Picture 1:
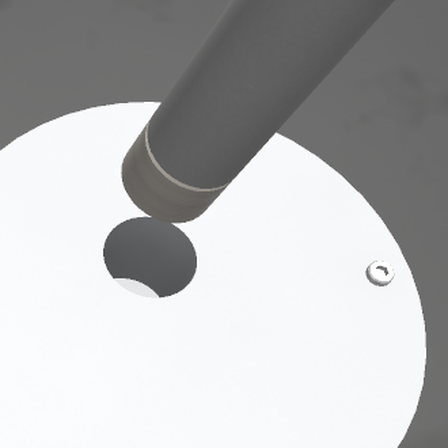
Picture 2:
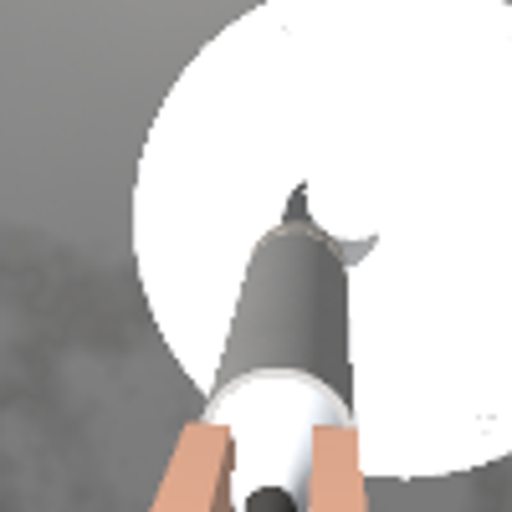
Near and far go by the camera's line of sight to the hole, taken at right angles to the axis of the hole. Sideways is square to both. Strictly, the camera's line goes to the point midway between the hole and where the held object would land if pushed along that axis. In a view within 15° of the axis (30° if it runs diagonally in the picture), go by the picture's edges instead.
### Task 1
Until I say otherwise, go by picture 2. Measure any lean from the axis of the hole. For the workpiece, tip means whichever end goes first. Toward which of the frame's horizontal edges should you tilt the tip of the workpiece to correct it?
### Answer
Toward the top edge

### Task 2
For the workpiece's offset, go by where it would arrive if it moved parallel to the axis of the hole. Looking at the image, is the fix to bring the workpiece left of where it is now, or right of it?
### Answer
The fix is to bring it right.

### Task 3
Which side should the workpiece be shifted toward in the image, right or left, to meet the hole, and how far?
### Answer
Right, 2.1 mm

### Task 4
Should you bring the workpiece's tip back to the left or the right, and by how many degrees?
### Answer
The right, 9°

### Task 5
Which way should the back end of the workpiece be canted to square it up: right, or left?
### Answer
It should be canted left.

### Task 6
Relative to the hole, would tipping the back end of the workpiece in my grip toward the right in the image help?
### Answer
No

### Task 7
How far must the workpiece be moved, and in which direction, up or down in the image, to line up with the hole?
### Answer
2.7 mm up
